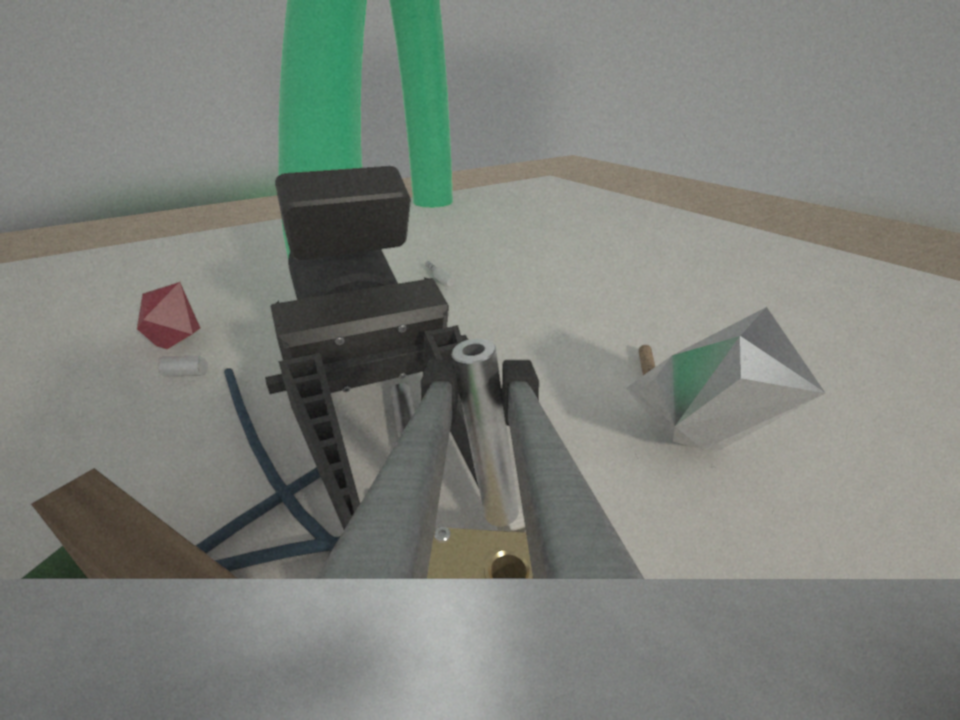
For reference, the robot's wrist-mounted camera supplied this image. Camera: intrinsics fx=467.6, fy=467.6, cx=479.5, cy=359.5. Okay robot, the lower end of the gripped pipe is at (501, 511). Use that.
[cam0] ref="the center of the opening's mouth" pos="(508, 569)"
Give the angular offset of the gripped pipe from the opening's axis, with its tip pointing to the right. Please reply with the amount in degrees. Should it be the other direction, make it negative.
8

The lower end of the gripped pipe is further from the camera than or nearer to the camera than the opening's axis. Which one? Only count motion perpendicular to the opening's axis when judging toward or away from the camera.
Further

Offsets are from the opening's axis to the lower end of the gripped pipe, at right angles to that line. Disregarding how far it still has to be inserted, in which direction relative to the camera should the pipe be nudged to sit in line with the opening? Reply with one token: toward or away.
toward

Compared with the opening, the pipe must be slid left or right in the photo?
Right

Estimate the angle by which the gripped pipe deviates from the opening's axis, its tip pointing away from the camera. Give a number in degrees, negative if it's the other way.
1

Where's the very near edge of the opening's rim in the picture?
(508, 586)

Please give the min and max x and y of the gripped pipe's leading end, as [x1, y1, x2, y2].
[484, 497, 518, 526]

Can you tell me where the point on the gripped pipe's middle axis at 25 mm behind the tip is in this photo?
(493, 462)

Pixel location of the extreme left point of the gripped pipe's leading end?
(484, 512)

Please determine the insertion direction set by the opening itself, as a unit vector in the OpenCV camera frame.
[0.00, 0.84, 0.54]

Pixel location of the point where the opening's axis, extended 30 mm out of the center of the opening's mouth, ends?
(511, 517)

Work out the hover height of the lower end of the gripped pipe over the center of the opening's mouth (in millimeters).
25.4

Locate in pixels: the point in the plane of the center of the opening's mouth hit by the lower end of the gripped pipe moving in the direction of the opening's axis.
(499, 554)
